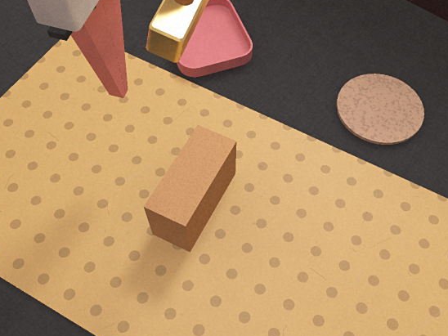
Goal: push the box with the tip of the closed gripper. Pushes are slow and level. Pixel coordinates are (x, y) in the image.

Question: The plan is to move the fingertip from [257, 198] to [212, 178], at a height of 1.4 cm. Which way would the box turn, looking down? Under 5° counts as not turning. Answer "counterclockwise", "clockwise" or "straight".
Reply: counterclockwise
